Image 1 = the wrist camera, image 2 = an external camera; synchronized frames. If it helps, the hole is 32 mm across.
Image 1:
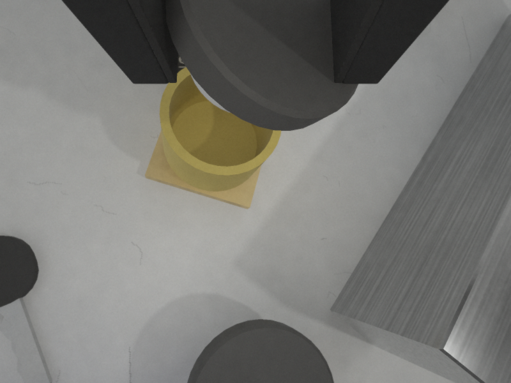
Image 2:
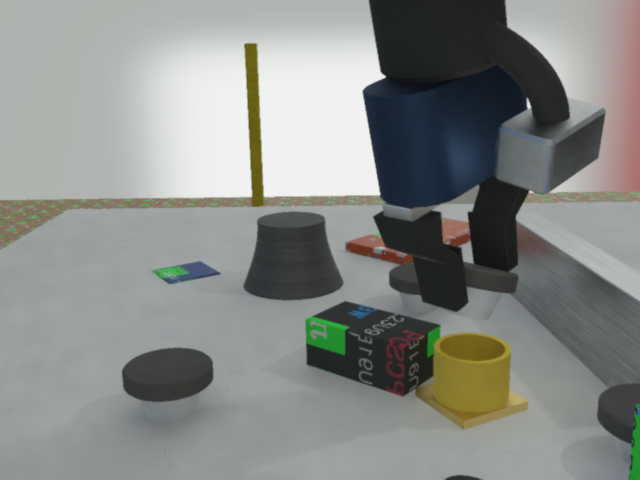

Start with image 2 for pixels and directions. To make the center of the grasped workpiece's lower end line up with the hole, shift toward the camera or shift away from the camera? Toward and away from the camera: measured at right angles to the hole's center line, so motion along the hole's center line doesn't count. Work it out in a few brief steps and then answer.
Image 2: lower end at (463, 313), hole at (472, 347)
Image 1: lower end at (233, 69), hole at (223, 115)
Let g be the gap along the axis, d the offset away from image 2's camera, and s the offset to the right in image 2
s ≈ -4.6 mm
In image 2 it looks 16.1 mm out along the axis: 0.92 g + 0.4 d = 16.1
In image 1 it looks -1.4 mm across the axis (right is positive): 0.62 d + 0.78 s = -1.4
Solving: g = 16.0 mm, d = 3.5 mm
=> Toward

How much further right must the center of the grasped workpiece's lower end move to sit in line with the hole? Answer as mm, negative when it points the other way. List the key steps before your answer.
Lower end at (463, 313), hole at (472, 347)
Gap along the axis ≈ 16.0 mm
Pushed straight in, it lands at (462, 343)
Its miss has a component of 9.5 px left
Scale that way ≈ 2.06 px/mm
Offset = 9.5 / 2.06 = 4.6 mm
=> 4.6

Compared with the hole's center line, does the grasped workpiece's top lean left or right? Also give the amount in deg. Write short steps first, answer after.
Lower end at (463, 313)
20 mm back along its center line: (471, 273)
If it were straight, that would be at (464, 274)
The difference has a component of 6.8 px right
At about 2.09 px/mm, that's 6.8 / 2.09 = 3.3 mm
Its top leans asin(3.3 / 20) = 9° that way, so its lower end points left
=> 9 degrees right

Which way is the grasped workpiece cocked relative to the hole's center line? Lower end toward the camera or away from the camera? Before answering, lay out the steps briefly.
If it were straight, the grasped workpiece would be seen about 69° from end-on
It's seen about 83° from end-on
Its top leans 83 - 69 = 14° away from the camera, so its lower end points toward the camera
=> Toward
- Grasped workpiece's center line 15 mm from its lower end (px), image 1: (263, 35)
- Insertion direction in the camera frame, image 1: [-0.23, 0.19, 0.95]
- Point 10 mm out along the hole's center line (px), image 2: (472, 328)
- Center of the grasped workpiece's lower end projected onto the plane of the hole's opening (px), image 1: (224, 97)
